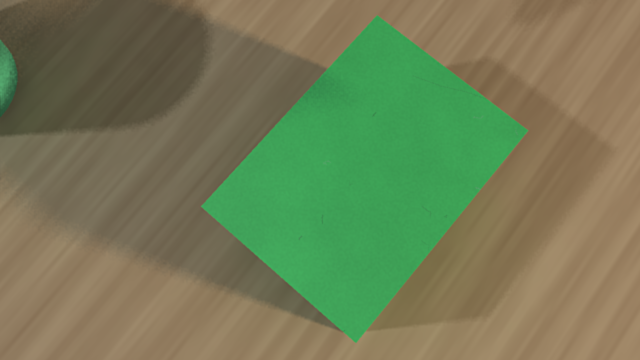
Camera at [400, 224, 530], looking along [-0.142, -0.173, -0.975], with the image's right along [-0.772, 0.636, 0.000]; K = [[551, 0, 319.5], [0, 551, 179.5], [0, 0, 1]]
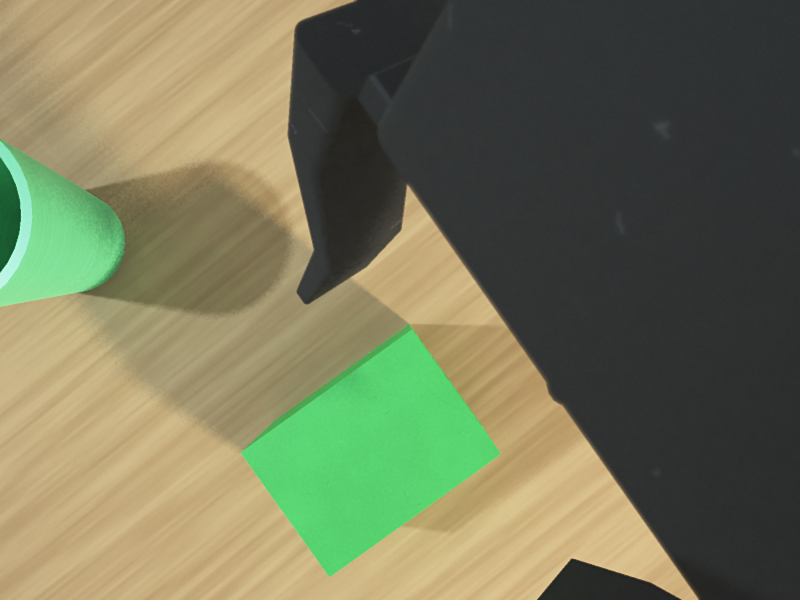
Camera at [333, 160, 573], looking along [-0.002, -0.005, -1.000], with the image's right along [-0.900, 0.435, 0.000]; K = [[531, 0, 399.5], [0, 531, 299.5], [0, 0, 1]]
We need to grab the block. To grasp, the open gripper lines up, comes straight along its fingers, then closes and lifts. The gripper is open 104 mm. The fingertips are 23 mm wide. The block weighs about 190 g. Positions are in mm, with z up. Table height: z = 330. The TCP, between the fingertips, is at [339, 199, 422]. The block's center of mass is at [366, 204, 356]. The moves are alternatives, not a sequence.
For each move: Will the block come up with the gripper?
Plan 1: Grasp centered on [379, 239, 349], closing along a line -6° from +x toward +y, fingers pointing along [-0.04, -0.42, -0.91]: No.
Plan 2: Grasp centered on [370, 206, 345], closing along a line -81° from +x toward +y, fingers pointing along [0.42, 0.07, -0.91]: Yes.
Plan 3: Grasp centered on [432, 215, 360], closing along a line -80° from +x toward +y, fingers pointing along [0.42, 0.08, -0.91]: No.
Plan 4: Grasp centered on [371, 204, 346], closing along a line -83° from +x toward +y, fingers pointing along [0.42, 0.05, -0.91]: Yes.
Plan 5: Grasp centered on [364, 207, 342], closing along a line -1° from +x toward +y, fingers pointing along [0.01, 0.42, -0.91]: Yes.
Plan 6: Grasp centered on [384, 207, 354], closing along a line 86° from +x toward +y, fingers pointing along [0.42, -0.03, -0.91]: Yes.
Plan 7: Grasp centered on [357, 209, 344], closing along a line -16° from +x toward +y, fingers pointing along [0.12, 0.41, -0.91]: No.
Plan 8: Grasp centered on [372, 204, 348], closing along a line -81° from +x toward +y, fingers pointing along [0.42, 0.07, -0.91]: Yes.
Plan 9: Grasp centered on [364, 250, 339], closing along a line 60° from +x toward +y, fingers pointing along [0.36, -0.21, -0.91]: No.
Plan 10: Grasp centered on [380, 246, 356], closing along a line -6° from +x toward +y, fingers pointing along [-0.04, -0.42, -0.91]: No.
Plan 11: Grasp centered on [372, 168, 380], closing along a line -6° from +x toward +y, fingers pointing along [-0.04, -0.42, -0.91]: No.
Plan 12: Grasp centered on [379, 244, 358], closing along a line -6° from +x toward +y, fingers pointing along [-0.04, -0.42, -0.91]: No.
